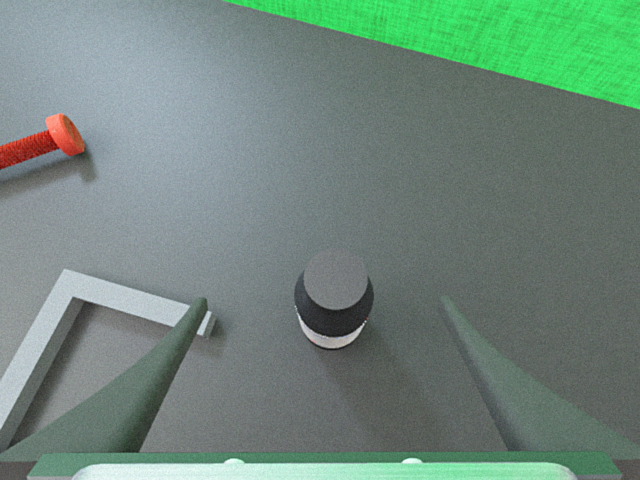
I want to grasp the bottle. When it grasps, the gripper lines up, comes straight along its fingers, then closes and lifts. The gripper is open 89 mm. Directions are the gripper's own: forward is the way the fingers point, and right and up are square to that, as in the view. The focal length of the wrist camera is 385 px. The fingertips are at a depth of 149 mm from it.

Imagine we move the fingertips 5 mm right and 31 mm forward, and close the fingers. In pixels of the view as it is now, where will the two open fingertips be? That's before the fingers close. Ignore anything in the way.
(237, 268) and (430, 267)

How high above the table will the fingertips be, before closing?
87 mm

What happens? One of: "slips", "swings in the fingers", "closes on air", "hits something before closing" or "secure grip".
secure grip
